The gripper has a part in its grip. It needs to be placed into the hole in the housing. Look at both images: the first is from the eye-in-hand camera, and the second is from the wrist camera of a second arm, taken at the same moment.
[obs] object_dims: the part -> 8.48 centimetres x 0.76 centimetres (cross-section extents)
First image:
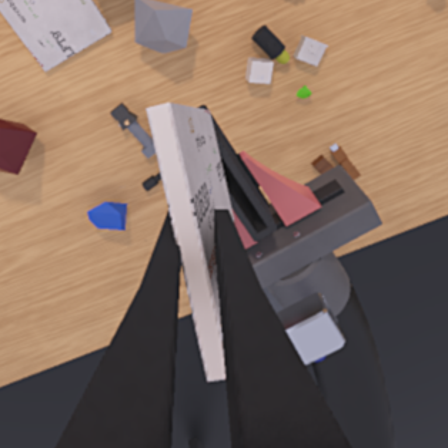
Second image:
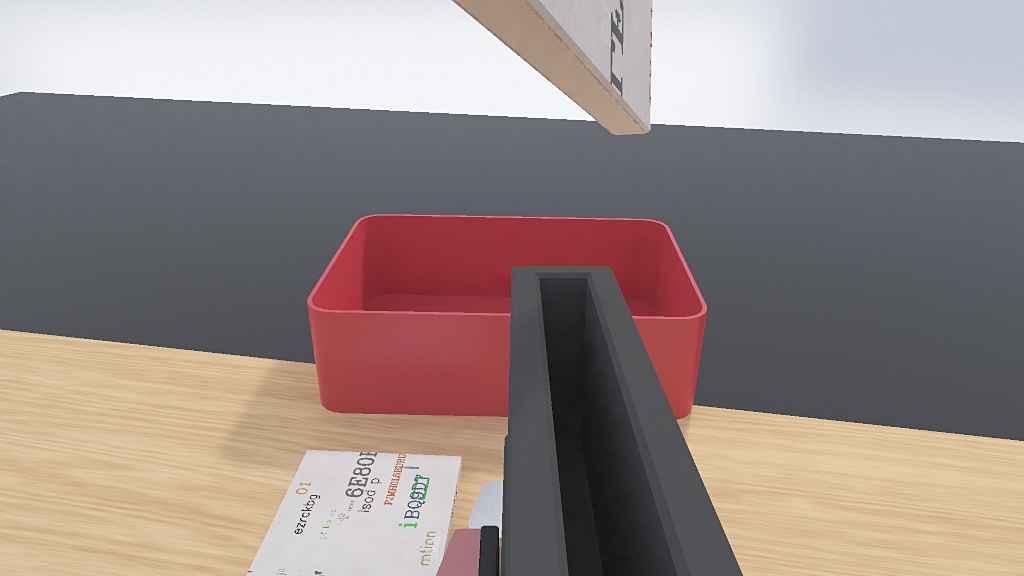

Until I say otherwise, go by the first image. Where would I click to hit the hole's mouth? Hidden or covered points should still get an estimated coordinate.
(231, 183)

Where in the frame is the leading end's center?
(219, 182)

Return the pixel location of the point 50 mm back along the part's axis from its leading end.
(210, 200)

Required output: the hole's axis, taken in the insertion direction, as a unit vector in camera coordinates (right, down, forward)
[-0.02, -0.28, 0.96]

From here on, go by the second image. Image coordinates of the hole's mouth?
(584, 379)

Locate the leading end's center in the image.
(576, 83)

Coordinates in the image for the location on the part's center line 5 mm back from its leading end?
(577, 45)

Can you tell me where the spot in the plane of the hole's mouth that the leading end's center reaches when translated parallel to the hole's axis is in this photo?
(570, 323)

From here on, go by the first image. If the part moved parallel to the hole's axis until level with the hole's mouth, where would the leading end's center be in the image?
(216, 162)

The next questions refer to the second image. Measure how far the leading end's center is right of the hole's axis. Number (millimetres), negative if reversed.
-2

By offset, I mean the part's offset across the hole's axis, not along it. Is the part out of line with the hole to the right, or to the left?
left

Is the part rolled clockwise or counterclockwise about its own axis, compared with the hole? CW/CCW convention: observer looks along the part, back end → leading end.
Clockwise

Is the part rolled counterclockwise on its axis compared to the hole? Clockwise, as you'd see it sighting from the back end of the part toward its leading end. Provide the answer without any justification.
No

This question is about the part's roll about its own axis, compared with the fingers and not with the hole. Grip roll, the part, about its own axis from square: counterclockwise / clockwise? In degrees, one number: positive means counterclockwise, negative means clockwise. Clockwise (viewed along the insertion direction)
+14

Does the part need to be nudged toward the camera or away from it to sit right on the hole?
Toward it

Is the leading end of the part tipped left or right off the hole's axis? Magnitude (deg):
Right, 1 degree

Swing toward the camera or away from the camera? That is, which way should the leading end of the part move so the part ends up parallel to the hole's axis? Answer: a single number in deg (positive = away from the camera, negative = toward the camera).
+16

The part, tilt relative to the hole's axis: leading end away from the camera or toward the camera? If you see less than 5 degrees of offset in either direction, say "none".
Toward
